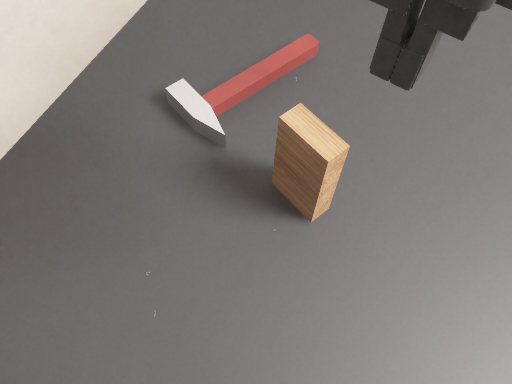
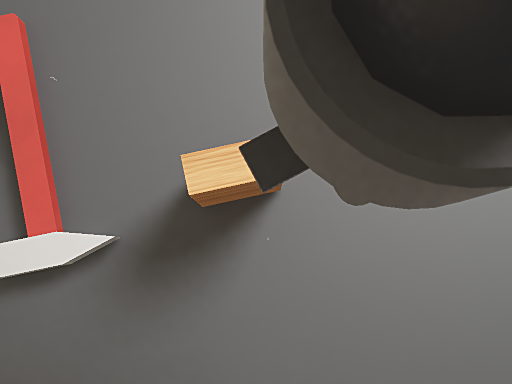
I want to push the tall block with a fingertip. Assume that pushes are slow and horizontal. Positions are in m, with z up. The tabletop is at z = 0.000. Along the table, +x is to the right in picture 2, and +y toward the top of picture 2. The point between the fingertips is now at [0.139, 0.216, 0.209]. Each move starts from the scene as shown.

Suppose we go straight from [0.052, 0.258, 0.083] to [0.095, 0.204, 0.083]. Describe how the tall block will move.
It starts to tip over.

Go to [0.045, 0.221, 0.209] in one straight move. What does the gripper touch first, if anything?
Nothing
